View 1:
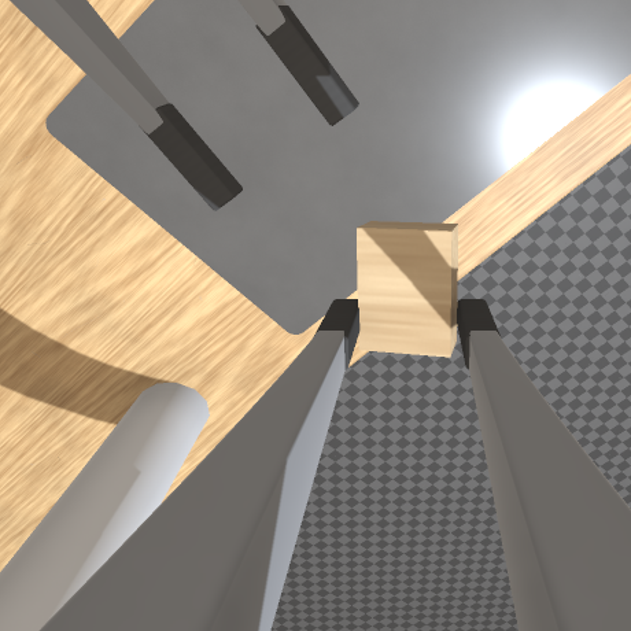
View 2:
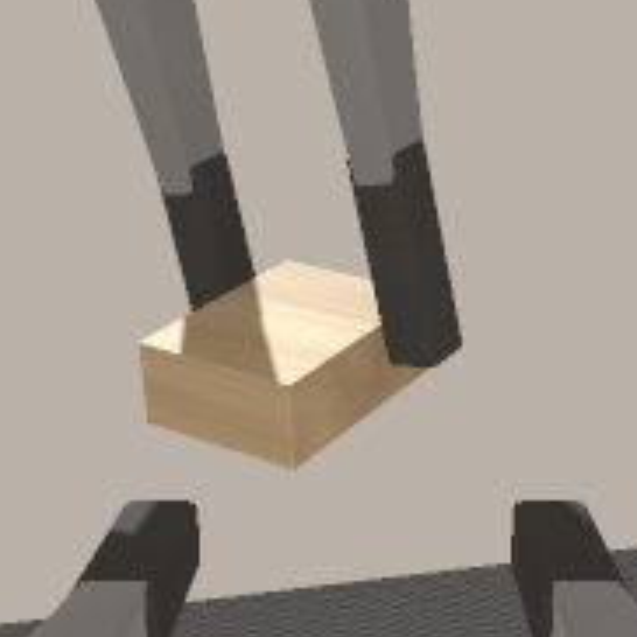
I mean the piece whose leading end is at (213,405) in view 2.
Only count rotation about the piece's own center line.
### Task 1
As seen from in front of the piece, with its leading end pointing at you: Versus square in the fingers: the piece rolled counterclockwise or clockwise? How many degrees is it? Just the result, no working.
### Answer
clockwise, 12°
